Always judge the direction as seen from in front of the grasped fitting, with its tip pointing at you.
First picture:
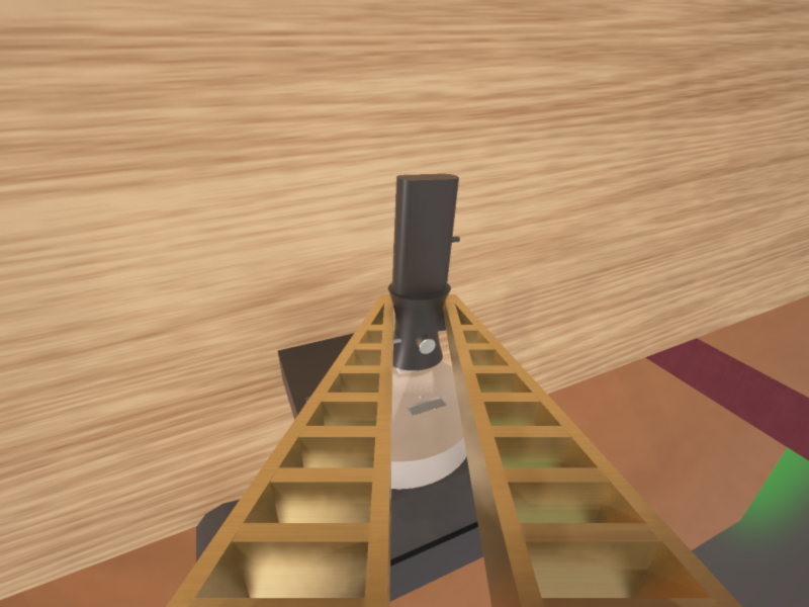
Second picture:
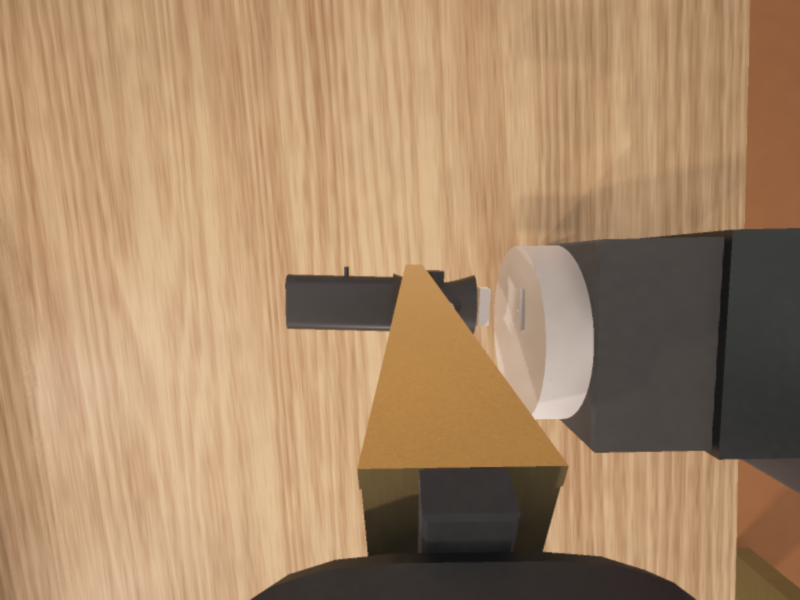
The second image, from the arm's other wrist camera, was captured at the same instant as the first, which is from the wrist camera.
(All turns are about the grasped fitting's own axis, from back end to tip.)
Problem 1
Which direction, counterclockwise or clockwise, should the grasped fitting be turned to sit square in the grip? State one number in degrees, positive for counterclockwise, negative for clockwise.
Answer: 20
